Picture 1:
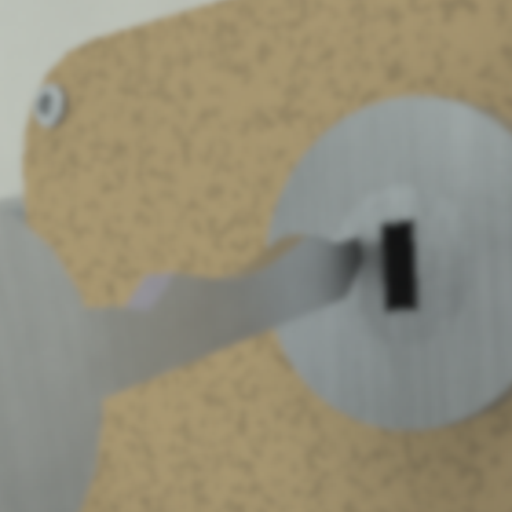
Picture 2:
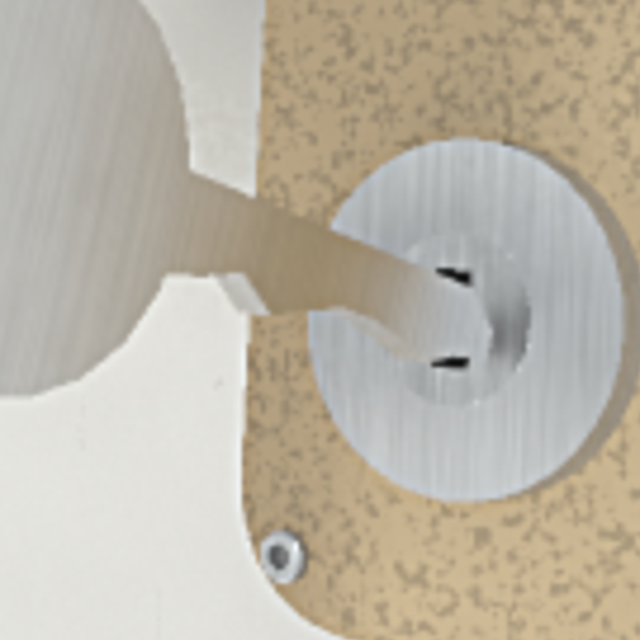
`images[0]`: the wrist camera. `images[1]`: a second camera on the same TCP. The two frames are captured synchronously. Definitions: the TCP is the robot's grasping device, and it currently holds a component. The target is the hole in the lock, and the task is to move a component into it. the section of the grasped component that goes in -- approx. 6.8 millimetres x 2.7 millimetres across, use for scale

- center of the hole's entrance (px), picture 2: (451, 318)
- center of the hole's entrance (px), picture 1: (399, 265)
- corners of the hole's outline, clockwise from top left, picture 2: (435, 268), (472, 270), (468, 370), (430, 366)
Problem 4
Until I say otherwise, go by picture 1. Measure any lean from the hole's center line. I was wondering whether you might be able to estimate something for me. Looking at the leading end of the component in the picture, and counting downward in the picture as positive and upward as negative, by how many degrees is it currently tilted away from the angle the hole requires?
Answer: -12°
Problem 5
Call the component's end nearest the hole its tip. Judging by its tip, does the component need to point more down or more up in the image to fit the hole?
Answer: down
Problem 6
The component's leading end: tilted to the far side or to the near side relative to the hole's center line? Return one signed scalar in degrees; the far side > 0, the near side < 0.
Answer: 1
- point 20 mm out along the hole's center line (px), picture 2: (268, 309)
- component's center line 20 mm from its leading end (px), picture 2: (291, 274)
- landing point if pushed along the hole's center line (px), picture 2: (491, 345)
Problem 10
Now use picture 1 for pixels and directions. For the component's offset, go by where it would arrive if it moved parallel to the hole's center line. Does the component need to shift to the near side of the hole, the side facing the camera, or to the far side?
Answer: near
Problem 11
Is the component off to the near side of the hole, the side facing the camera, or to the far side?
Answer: far
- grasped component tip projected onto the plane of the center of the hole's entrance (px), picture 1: (362, 248)
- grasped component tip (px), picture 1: (346, 249)
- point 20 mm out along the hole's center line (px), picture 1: (239, 272)
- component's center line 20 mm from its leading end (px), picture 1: (190, 309)
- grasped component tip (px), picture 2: (473, 344)
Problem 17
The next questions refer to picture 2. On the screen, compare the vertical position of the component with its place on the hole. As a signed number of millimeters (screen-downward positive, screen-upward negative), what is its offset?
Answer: +1.8 mm
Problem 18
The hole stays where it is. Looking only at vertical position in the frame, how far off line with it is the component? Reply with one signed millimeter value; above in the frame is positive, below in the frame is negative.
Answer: -1.8 mm
